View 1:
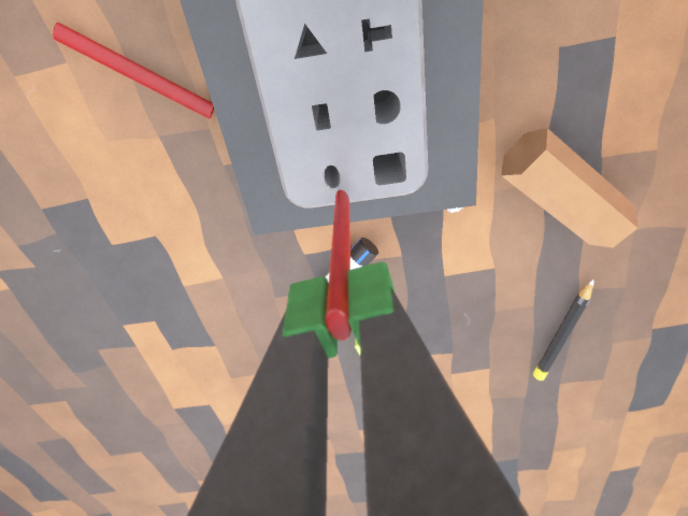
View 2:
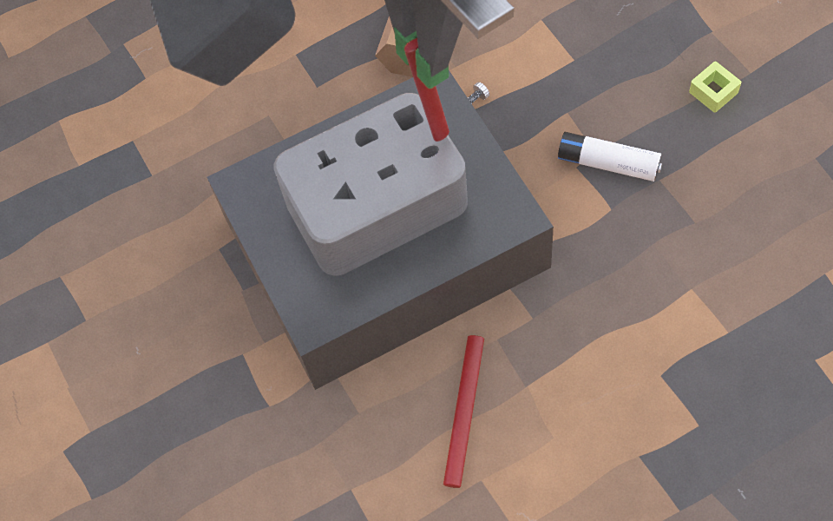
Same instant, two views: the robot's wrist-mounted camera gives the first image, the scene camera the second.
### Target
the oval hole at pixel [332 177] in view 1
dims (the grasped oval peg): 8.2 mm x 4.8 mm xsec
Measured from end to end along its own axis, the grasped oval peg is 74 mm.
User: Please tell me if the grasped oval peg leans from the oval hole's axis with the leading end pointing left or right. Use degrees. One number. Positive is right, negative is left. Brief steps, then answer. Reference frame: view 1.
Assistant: Leading end at (342, 199)
50 mm back along its center line: (340, 268)
If it were straight, that would be at (343, 285)
The difference has a component of 3.3 px left
At about 3.92 px/mm, that's 3.3 / 3.92 = 0.8 mm
Its back end leans asin(0.8 / 50) = 1° that way, so its leading end points right
Final answer: 1
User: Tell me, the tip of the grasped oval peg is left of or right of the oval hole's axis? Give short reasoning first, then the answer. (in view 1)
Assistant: Leading end at (342, 199), oval hole at (332, 177)
Gap along the axis ≈ 3.4 mm
Pushed straight in, it lands at (342, 195)
Its miss has a component of 10.9 px right
Scale that way ≈ 2.77 px/mm
Offset = 10.9 / 2.77 = 3.9 mm
Final answer: right
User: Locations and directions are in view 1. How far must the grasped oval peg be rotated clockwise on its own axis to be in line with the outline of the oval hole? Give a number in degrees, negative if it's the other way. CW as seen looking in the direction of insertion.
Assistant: 8
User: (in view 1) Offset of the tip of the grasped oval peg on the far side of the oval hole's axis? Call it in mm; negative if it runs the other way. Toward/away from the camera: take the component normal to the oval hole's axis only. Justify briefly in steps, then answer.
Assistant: View 1: leading end at (342, 199), oval hole at (332, 177)
View 2: leading end at (441, 135), oval hole at (429, 151)
Let g be the gap along the axis, d the offset away from view 1's camera, and s the offset to the right in view 1
s ≈ 3.9 mm
In view 1 it looks 7.7 mm out along the axis: 0.39 g + 0.92 d - 0.03 s = 7.7
In view 2 it looks 6.3 mm out along the axis: 0.52 g + 0.18 d + 0.83 s = 6.3
Solving: g = 3.5 mm, d = 7.0 mm
Final answer: 7.0
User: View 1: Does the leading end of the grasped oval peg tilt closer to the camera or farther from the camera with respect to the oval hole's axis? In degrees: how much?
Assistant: farther, 6°
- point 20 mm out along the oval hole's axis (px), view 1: (331, 202)
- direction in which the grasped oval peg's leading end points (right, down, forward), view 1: [0.01, -0.47, 0.88]
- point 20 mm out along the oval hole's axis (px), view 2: (426, 127)
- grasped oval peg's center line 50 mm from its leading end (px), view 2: (423, 76)
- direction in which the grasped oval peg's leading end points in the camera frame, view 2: [0.17, 0.39, 0.91]
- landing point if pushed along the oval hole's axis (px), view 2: (441, 139)
